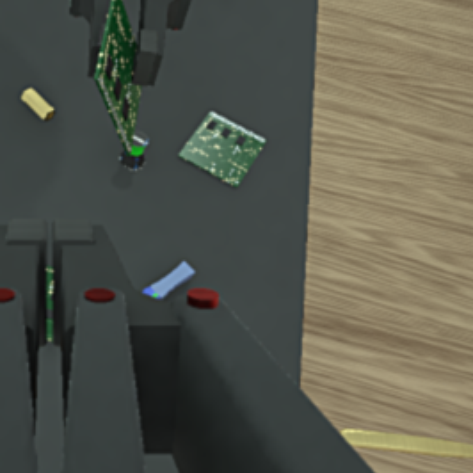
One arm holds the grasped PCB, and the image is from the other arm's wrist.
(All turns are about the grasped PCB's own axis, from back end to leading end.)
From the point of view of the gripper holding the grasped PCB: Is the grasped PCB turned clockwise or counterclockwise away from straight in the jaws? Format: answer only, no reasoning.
clockwise

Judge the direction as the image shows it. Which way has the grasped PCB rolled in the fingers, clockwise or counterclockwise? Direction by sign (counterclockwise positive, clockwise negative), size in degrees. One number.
+25

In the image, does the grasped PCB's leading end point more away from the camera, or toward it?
toward
